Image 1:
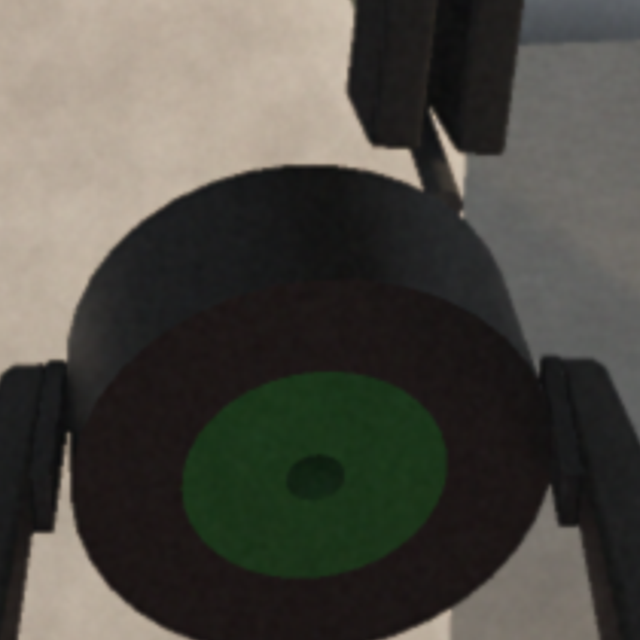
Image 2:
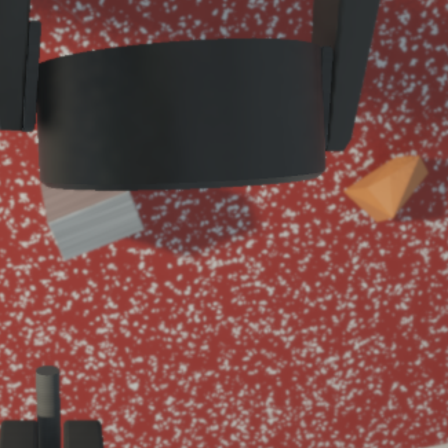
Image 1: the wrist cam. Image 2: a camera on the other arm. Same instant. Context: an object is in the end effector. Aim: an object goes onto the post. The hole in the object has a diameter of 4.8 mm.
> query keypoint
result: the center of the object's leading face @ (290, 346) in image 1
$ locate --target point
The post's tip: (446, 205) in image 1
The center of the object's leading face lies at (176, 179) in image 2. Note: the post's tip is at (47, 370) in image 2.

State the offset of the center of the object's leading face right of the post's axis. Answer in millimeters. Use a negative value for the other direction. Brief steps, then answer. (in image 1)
Leading end at (290, 346), post at (446, 205)
Gap along the axis ≈ 27.9 mm
Pushed straight on, it lands at (261, 186)
Its miss has a component of 173.6 px left
Scale that way ≈ 10.0 px/mm
Offset = 173.6 / 10.0 = 17.4 mm
=> -17.4

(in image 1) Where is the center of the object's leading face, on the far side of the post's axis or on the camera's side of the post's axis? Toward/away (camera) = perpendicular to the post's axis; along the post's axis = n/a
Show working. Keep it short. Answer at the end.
Image 1: leading end at (290, 346), post at (446, 205)
Image 2: leading end at (176, 179), post at (47, 370)
Let g be the gap along the axis, d the offset away from image 1's camera, and s the offset to the right in image 1
s ≈ -17.4 mm
In image 1 it looks 7.1 mm out along the axis: 0.53 g + 0.85 d + 0.07 s = 7.1
In image 2 it looks 25.0 mm out along the axis: 0.92 g + 0.38 d - 0.13 s = 25.0
Solving: g = 27.8 mm, d = -7.6 mm
=> Camera's side

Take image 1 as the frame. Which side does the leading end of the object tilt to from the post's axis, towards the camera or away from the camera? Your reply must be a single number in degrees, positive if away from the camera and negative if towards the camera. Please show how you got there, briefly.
Leading end at (290, 346)
10 mm back along its center line: (305, 423)
If it were straight, that would be at (303, 416)
The difference has a component of 7.5 px away from the camera
At about 10.01 px/mm, that's 7.5 / 10.01 = 0.7 mm
Its back end leans asin(0.7 / 10) = 4° that way, so its leading end points towards the camera
=> -4
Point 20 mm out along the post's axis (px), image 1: (484, 315)
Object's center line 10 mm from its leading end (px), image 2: (173, 108)
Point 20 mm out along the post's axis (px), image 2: (44, 236)
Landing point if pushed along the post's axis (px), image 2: (178, 370)
